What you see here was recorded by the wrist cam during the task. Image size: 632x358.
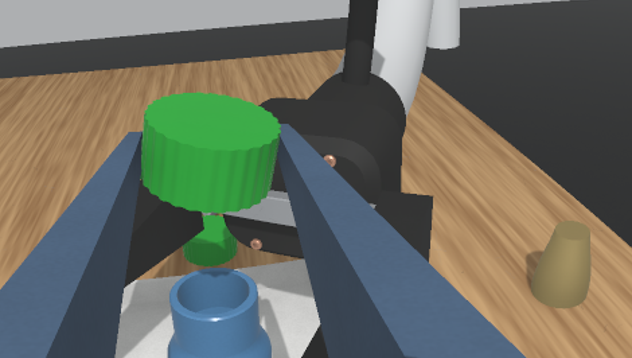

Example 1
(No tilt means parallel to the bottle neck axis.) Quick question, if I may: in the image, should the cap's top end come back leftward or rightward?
It should come back 11° leftward.
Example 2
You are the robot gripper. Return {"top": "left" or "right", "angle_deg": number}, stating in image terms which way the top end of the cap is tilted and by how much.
{"top": "right", "angle_deg": 11}
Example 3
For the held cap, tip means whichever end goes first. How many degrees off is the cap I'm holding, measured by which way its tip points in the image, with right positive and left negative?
-11°
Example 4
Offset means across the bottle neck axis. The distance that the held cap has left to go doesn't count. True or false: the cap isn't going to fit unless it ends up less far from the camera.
False
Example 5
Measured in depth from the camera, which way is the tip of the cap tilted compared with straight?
Away from the camera
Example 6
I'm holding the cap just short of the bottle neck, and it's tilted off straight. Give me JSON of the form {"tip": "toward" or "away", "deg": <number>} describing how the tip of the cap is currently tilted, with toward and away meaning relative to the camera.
{"tip": "away", "deg": 4}
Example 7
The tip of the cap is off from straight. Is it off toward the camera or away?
away
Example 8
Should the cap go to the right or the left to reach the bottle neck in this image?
The left
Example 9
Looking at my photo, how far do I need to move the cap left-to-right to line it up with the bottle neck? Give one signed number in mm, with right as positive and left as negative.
-0.9 mm
